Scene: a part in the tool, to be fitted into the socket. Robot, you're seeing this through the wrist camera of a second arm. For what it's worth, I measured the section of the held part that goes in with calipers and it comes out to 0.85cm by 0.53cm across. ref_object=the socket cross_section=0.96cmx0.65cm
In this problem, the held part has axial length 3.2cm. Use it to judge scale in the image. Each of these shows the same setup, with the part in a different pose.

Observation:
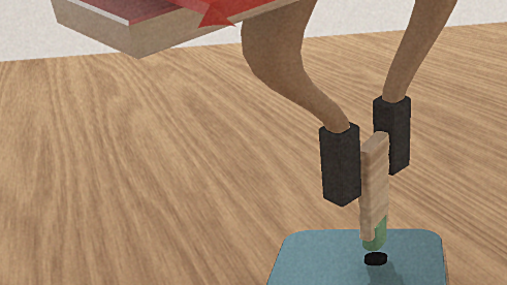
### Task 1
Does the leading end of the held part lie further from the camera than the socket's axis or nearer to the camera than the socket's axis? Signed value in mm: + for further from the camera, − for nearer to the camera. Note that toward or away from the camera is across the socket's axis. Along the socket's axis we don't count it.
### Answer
3.0
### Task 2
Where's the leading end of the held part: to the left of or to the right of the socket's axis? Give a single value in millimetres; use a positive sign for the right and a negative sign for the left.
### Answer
-0.1
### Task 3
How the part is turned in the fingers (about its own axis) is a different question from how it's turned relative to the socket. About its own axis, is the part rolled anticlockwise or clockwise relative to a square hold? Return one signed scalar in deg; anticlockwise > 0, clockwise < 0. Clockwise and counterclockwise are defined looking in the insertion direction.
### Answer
13.6
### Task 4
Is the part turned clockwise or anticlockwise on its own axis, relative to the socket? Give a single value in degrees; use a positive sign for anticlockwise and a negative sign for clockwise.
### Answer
-25.6
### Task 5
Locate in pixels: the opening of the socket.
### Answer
[375, 258]
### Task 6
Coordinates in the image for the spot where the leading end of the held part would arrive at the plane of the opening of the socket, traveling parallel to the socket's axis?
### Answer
[375, 254]
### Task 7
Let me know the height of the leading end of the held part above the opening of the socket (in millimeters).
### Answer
3.6

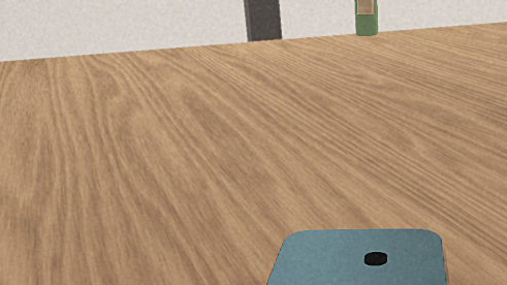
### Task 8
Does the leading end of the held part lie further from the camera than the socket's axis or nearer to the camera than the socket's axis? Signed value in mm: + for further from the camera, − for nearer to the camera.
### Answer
-0.3
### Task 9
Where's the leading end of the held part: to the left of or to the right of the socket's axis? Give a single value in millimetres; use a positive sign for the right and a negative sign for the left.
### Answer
-0.4
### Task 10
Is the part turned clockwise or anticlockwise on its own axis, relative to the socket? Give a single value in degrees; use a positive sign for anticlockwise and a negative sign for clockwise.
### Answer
0.0
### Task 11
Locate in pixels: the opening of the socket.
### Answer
[375, 258]
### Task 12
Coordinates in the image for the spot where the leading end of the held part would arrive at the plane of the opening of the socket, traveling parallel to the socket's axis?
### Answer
[374, 259]
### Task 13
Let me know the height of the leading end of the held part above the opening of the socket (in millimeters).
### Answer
60.3

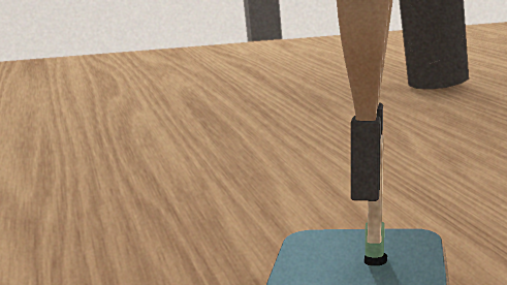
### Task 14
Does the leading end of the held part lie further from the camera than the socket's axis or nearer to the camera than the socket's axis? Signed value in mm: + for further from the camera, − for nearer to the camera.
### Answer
2.8
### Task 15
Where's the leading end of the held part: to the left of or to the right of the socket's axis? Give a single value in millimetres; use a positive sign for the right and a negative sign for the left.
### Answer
-0.3
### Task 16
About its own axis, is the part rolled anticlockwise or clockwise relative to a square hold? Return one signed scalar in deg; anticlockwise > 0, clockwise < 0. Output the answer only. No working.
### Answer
0.0
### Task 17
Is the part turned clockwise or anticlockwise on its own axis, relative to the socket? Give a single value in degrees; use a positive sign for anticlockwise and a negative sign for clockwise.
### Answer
0.0
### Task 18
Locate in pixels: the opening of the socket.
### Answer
[375, 258]
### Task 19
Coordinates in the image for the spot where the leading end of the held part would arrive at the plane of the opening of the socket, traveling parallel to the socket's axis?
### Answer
[374, 254]
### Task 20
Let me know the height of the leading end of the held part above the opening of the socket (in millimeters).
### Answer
0.7

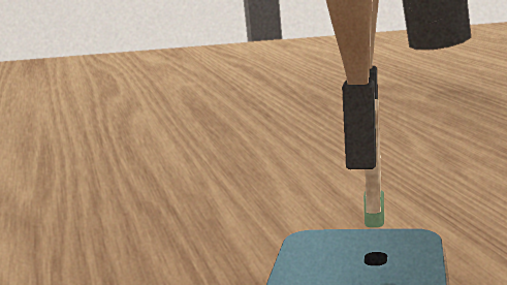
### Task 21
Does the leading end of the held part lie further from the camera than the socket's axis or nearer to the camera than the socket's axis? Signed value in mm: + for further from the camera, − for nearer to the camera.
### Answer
0.0
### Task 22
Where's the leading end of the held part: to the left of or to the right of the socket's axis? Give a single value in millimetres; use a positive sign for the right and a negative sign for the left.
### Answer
0.0
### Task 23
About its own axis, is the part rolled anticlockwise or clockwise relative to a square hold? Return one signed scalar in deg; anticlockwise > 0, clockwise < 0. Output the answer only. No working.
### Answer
0.0
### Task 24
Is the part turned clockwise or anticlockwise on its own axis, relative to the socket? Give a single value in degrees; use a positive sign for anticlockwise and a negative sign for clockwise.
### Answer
0.0
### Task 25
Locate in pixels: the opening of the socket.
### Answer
[375, 258]
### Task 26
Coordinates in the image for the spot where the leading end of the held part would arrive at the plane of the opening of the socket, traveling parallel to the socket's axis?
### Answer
[375, 258]
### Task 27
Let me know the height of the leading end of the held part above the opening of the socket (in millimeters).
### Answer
11.0

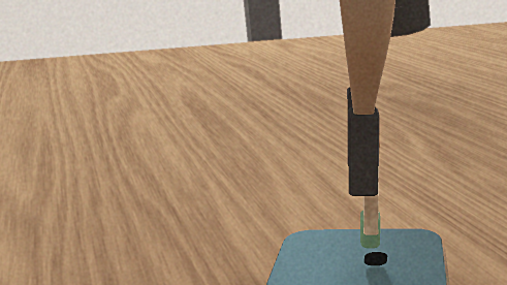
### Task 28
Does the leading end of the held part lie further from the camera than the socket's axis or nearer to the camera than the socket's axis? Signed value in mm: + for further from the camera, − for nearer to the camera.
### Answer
0.2
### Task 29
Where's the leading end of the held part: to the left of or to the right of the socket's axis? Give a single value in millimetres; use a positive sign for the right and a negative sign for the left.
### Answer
-1.4
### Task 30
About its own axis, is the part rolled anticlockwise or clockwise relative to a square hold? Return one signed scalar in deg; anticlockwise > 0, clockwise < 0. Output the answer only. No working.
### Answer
0.0
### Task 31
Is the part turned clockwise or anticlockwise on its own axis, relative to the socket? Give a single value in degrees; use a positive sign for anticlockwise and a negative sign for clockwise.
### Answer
4.7
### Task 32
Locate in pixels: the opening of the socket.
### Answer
[375, 258]
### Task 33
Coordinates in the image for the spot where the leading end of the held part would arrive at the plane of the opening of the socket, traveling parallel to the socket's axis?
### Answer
[370, 258]
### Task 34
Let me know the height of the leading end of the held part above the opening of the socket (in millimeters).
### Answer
5.1

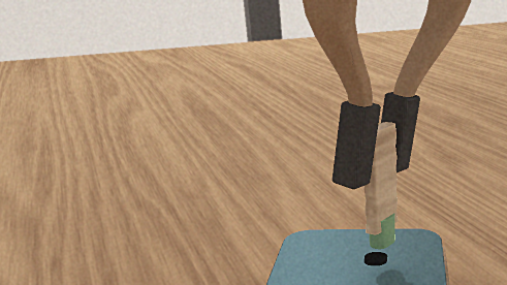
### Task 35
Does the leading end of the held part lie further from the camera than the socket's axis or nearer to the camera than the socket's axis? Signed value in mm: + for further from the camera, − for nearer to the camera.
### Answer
-1.8
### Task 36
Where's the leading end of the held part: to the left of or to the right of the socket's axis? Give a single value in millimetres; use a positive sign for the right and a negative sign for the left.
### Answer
2.0
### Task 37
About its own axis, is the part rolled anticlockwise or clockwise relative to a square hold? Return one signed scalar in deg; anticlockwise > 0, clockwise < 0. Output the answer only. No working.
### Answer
-0.4
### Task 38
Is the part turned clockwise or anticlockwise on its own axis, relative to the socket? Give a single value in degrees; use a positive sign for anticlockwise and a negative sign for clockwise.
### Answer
-29.3
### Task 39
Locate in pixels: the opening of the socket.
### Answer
[375, 258]
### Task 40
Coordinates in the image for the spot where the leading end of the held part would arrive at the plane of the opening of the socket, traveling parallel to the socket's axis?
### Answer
[383, 261]
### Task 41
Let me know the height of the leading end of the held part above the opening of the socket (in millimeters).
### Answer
5.4

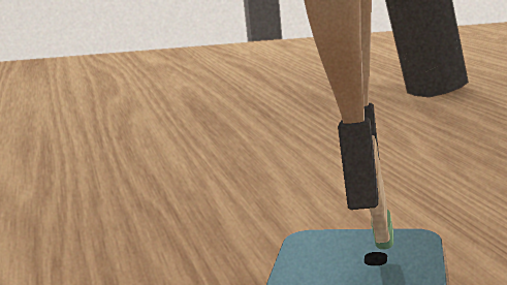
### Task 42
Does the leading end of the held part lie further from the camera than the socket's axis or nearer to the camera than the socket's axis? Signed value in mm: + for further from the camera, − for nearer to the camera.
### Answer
3.3
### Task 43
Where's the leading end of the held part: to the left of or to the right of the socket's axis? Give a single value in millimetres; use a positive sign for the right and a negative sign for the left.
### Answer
2.6
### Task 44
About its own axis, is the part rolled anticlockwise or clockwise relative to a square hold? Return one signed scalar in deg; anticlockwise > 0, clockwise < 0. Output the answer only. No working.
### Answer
-1.7
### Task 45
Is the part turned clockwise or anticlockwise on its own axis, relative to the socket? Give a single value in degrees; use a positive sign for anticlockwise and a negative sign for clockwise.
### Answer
0.7
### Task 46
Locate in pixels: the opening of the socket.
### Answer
[375, 258]
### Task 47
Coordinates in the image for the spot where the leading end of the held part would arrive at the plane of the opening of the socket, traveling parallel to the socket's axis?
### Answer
[384, 253]
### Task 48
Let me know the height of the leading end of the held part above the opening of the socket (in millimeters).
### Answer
4.5

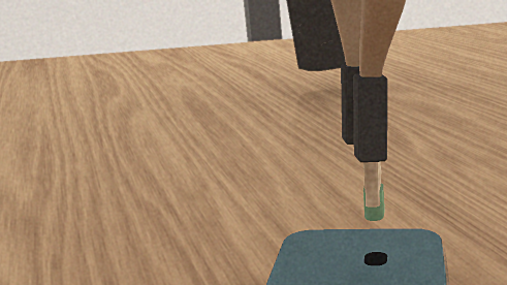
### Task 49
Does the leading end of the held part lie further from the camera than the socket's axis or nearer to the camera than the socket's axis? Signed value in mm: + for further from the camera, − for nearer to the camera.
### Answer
3.5
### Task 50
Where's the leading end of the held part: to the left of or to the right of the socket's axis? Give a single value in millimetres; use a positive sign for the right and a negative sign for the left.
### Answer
0.1
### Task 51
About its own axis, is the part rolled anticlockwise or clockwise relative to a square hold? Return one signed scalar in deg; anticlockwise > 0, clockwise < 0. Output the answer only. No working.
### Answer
-15.5
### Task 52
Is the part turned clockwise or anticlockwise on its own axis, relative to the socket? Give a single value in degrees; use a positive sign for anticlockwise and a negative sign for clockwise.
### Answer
-1.9
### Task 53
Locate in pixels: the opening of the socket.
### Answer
[375, 258]
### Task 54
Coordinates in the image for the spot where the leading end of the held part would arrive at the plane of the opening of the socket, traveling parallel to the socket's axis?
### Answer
[375, 253]
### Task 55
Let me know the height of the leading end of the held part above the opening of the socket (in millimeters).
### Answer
11.7
